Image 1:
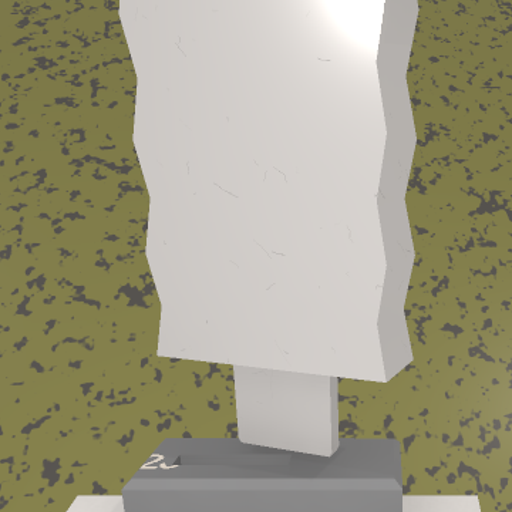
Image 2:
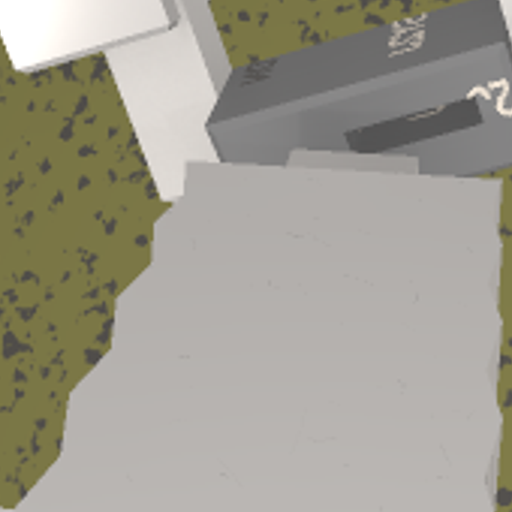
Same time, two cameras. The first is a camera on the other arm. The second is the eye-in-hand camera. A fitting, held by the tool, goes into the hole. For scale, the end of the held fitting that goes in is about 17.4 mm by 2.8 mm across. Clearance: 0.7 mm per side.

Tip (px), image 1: [288, 446]
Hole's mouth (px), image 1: [232, 459]
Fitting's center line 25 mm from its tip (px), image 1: [280, 298]
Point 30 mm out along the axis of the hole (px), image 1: [218, 278]
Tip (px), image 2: [355, 161]
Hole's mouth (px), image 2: [413, 127]
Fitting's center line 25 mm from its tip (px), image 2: [334, 251]
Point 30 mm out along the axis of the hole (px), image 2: [398, 233]
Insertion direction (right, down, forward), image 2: [0.01, -0.47, 0.89]
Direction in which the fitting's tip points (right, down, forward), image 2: [0.01, -0.47, 0.88]
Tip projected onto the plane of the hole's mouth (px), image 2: [356, 156]
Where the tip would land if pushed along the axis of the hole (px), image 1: [288, 455]

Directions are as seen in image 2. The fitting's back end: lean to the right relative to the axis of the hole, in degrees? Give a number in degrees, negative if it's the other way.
0

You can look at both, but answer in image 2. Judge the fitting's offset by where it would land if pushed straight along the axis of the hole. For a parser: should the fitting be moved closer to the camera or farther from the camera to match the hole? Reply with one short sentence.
It should be moved closer to the camera.

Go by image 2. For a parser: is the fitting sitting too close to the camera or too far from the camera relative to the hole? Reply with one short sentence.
It is too far from the camera.

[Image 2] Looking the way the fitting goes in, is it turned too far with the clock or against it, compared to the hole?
With it

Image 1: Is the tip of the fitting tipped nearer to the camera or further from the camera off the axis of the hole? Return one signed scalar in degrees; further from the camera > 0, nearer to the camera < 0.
0
